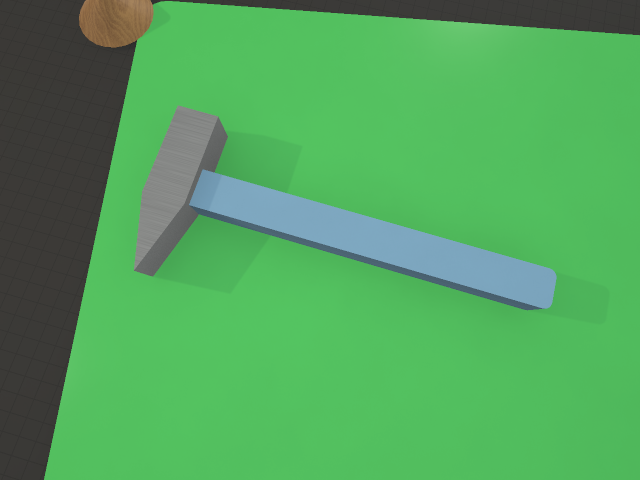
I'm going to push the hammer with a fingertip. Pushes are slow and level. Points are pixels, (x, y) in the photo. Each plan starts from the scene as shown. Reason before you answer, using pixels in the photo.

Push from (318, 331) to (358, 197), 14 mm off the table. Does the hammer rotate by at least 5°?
Center of mass: (203, 187)
Looking along the push, its line passes 92 mm right of the center of mass.
Pushing on the right turns it counterclockwise.
Answer: Yes

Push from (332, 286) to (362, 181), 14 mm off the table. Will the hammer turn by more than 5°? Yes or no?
Center of mass: (203, 187)
Looking along the push, its line passes 92 mm right of the center of mass.
Pushing on the right turns it counterclockwise.
Answer: Yes

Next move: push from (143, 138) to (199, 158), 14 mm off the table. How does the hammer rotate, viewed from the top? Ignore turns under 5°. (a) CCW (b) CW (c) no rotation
Center of mass: (203, 187)
Looking along the push, its line passes 15 mm left of the center of mass.
Pushing on the left turns it clockwise.
Answer: b

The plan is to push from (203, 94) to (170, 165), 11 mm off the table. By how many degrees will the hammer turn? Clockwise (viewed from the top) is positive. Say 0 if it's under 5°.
Center of mass: (203, 187)
Looking along the push, its line passes 26 mm right of the center of mass.
Pushing on the right turns it counterclockwise.
Answer: -24

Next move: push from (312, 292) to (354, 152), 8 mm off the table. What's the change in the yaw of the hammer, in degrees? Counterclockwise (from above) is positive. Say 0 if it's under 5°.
Center of mass: (203, 187)
Looking along the push, its line passes 82 mm right of the center of mass.
Pushing on the right turns it counterclockwise.
Answer: 36

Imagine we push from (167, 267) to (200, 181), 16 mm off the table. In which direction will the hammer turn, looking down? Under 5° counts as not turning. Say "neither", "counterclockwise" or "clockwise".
Center of mass: (203, 187)
Looking along the push, its line passes 1 mm left of the center of mass.
That leaves almost no lever to turn it.
Answer: neither
